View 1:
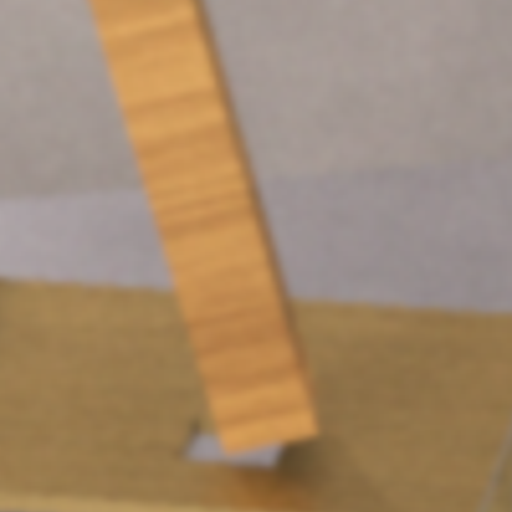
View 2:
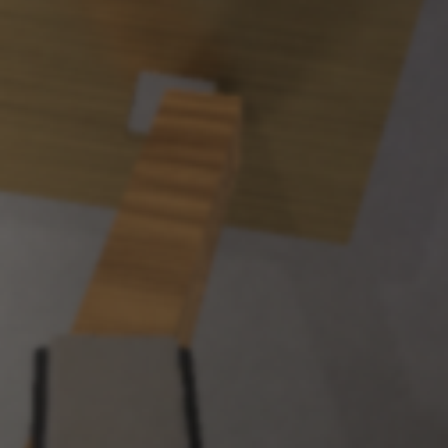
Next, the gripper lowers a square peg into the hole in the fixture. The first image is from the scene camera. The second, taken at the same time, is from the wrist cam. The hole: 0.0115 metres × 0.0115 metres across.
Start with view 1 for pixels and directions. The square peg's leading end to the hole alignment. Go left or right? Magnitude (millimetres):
Left, 4.6 mm
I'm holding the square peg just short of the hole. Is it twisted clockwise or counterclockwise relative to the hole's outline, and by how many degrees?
Counterclockwise, 11 degrees.
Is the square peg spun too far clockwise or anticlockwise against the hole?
anticlockwise
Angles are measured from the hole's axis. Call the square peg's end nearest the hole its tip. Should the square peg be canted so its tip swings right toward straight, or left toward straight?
Left
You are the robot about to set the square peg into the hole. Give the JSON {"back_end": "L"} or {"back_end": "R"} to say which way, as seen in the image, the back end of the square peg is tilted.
{"back_end": "L"}
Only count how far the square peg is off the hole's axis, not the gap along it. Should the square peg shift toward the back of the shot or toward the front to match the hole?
Toward the back
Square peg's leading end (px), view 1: [272, 425]
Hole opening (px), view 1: [234, 440]
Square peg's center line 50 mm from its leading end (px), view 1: [160, 44]
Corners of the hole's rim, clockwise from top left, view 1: [198, 416], [290, 423], [271, 464], [177, 457]
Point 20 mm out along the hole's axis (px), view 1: [231, 287]
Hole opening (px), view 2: [170, 111]
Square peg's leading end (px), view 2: [202, 125]
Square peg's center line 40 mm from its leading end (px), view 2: [148, 293]
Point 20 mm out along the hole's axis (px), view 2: [179, 188]
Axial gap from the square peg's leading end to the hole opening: 2.5 mm
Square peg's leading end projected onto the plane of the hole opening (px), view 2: [201, 117]
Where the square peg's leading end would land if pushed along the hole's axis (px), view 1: [272, 443]
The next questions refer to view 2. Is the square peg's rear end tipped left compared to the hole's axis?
Yes
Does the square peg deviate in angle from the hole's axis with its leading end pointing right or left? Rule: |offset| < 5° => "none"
Right
